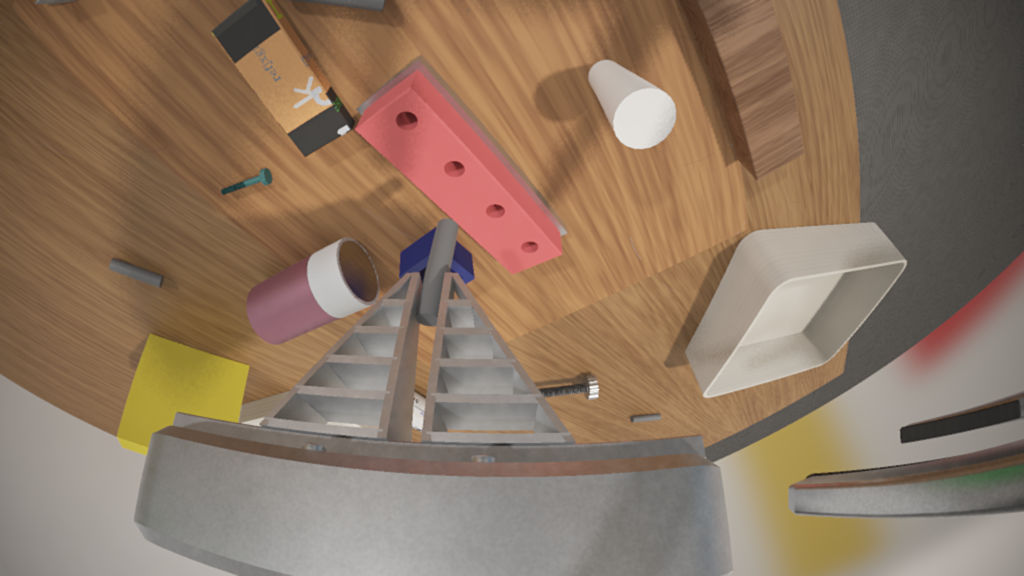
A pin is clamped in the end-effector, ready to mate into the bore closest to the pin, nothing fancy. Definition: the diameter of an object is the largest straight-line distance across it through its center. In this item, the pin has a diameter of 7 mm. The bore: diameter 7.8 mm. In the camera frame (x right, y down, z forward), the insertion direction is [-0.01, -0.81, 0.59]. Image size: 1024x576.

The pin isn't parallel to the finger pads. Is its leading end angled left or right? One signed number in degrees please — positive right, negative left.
4
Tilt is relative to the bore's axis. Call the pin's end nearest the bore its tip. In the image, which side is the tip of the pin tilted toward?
Right
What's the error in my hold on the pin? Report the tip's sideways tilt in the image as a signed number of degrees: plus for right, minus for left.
4°
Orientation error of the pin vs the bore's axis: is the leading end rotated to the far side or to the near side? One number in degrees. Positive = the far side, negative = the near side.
-2
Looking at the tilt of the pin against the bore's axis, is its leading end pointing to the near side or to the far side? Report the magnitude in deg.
2° to the near side
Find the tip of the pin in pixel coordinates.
(448, 226)
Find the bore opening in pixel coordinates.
(454, 169)
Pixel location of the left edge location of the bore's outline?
(444, 167)
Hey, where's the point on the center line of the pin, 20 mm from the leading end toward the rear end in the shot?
(436, 275)
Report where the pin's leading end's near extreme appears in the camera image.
(449, 218)
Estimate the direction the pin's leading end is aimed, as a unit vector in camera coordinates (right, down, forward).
[0.07, -0.82, 0.57]
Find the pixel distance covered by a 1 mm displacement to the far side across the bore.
2.1
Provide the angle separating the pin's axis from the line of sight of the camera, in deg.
48
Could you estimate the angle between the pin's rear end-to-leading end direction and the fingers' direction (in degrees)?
4
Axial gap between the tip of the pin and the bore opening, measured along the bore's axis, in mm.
29.2 mm
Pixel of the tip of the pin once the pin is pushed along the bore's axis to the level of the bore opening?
(456, 169)
